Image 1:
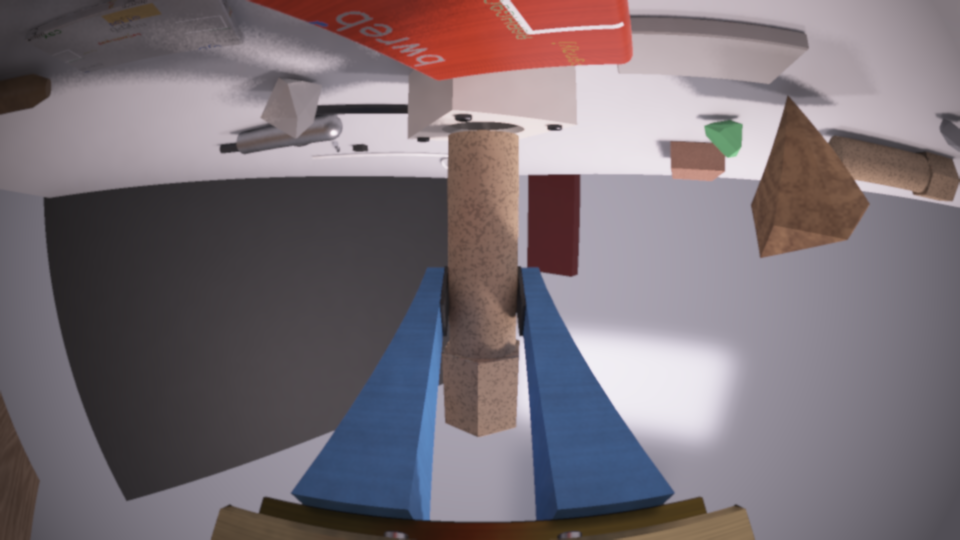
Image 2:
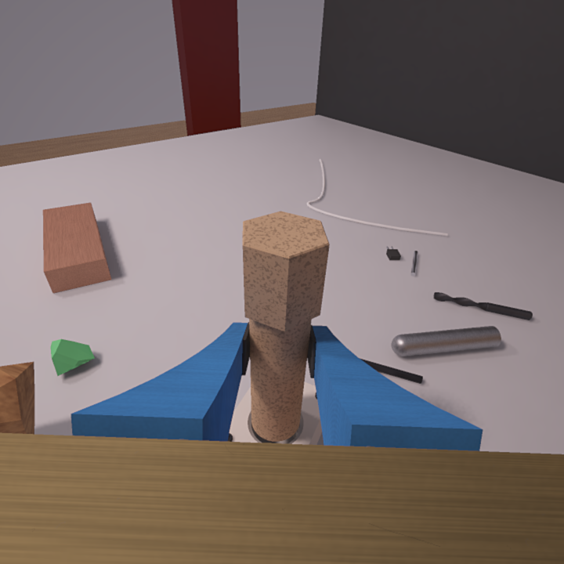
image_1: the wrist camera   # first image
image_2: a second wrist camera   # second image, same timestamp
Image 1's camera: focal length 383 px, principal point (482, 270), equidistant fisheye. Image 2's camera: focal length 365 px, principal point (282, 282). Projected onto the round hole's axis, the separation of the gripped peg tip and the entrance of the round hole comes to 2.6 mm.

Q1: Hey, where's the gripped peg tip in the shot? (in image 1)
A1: (483, 136)
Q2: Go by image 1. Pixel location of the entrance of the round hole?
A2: (483, 129)
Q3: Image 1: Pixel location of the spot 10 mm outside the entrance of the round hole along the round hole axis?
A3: (483, 156)
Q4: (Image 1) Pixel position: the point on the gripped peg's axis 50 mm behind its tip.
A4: (482, 270)
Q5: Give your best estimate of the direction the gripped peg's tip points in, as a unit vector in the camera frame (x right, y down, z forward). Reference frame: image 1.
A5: [0.00, -0.98, -0.19]
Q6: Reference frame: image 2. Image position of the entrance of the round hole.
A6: (275, 421)
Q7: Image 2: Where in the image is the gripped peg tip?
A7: (275, 418)
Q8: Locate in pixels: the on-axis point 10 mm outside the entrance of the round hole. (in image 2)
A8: (276, 410)
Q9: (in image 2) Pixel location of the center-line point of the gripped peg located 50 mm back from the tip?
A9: (278, 354)
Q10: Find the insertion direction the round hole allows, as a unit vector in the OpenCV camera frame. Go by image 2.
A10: [-0.03, 0.80, 0.59]
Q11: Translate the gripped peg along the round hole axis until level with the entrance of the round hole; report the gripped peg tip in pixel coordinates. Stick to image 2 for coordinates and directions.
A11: (275, 421)
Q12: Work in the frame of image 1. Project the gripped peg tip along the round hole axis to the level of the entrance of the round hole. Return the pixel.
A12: (483, 129)
